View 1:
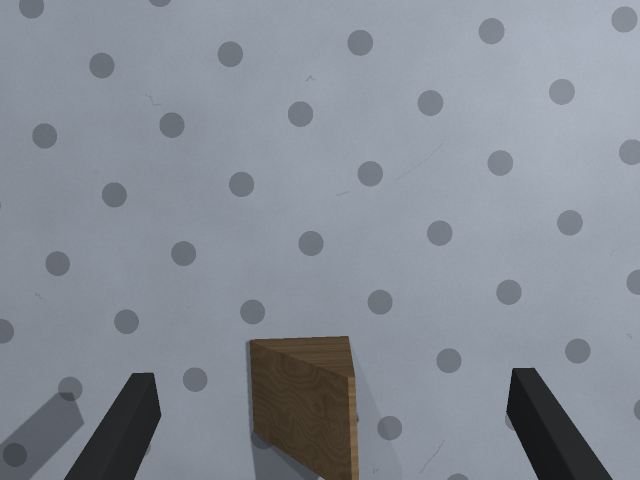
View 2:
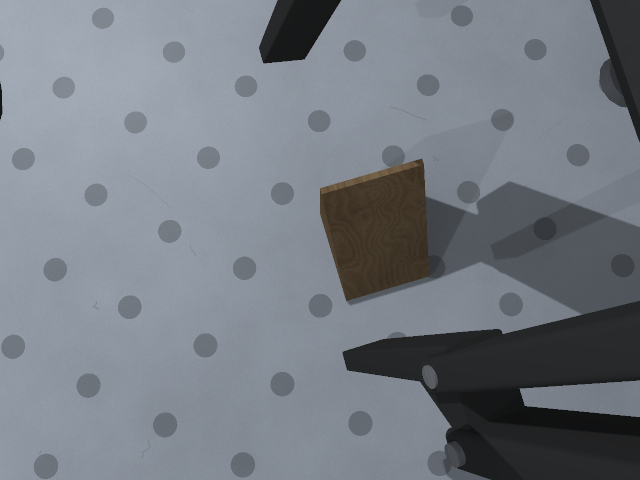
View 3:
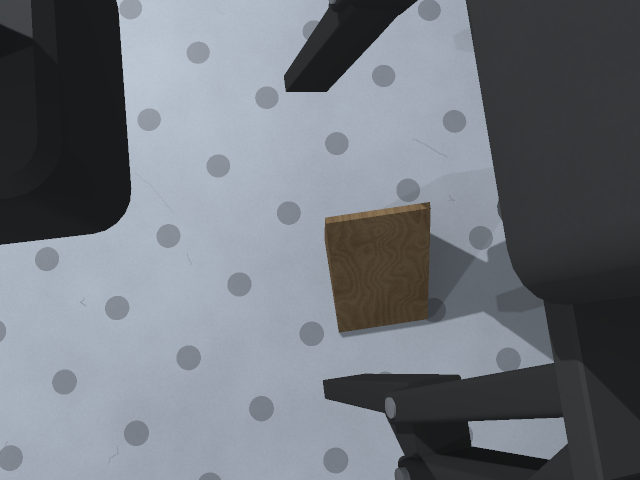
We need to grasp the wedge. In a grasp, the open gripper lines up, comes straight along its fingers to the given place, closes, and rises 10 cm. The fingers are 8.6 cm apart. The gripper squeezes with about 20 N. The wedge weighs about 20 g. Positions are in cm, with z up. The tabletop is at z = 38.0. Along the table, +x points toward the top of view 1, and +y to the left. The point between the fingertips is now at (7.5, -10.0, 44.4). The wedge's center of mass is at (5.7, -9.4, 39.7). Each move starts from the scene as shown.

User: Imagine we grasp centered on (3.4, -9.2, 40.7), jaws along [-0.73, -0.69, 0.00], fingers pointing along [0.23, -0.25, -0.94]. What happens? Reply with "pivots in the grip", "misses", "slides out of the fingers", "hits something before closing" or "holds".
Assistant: slides out of the fingers

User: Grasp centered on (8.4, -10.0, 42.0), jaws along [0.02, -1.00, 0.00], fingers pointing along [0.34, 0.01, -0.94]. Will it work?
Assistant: No.

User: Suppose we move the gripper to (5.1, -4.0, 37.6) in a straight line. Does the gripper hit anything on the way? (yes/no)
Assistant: yes
